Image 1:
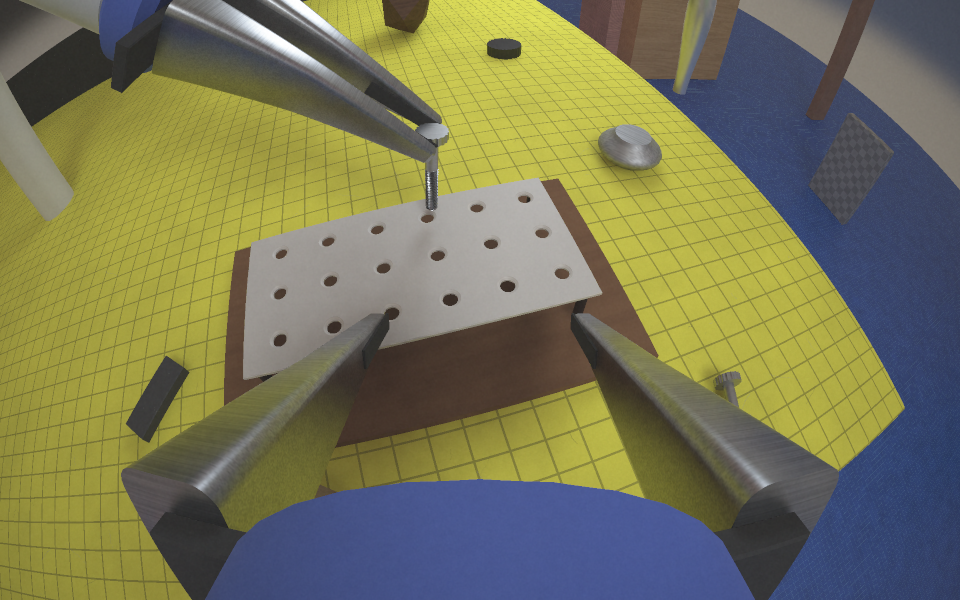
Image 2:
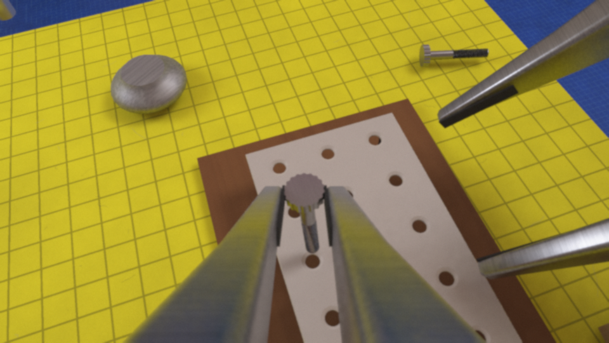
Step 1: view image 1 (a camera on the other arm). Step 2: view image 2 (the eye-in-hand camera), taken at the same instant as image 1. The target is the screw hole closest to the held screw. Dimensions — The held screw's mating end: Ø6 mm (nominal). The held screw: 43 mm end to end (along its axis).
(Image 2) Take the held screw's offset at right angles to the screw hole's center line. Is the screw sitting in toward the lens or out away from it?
out
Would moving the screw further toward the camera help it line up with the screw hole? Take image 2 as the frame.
Yes
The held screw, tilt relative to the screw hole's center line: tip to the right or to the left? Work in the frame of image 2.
right
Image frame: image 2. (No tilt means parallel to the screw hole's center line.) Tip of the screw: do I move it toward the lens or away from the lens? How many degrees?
Away from the lens, 5°
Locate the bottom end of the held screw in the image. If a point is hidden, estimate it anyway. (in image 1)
[431, 206]
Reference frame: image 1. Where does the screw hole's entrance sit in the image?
[427, 216]
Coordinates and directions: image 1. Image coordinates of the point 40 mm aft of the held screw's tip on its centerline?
[431, 136]
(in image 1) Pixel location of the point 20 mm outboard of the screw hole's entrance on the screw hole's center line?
[422, 186]
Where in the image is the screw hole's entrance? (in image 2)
[312, 260]
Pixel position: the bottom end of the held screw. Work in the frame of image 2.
[312, 247]
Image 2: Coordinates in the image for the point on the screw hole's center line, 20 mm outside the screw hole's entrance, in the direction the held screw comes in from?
[311, 241]
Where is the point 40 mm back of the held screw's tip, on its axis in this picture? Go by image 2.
[304, 194]
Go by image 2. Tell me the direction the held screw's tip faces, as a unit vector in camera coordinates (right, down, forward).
[0.08, 0.61, 0.79]
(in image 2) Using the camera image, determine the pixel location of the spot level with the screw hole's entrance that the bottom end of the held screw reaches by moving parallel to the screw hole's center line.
[312, 253]
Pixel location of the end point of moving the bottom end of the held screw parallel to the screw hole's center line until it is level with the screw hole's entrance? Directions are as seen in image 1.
[433, 217]
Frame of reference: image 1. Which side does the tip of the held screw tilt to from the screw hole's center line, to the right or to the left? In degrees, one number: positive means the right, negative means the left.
-6
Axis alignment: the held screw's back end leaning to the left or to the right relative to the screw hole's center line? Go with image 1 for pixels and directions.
right
